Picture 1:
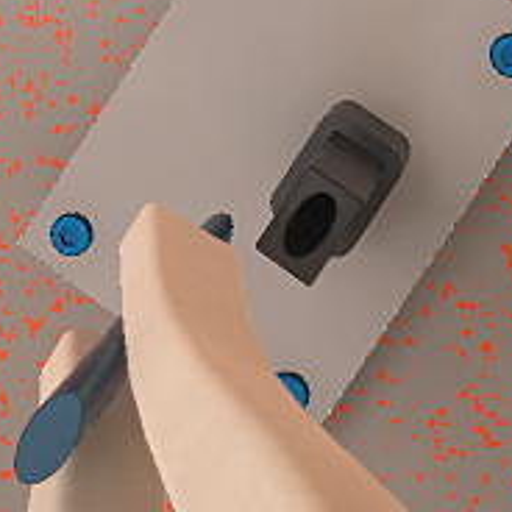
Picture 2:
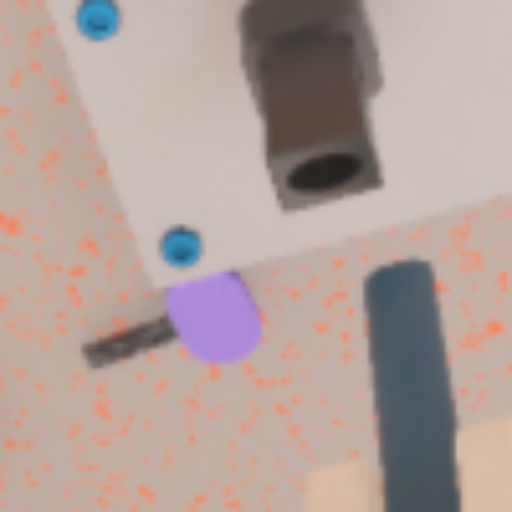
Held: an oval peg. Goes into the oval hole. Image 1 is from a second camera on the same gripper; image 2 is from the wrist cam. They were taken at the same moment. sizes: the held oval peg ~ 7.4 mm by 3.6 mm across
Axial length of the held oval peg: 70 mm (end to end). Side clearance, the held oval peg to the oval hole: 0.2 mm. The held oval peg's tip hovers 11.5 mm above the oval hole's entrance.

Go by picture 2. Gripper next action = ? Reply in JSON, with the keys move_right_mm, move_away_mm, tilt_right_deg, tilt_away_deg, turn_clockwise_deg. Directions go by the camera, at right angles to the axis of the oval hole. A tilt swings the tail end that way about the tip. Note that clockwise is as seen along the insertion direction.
{"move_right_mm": -5.8, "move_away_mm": -6.5, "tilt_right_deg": 1, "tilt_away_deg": 0, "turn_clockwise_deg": 1}
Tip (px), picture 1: [209, 243]
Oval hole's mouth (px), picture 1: [309, 225]
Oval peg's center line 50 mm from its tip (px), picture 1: [108, 365]
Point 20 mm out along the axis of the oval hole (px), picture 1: [282, 266]
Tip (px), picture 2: [397, 276]
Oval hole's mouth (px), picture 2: [324, 174]
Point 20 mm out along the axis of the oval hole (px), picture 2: [336, 273]
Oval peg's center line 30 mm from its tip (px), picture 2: [420, 450]
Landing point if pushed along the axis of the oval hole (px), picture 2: [388, 219]
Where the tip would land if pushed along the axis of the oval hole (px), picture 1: [228, 222]
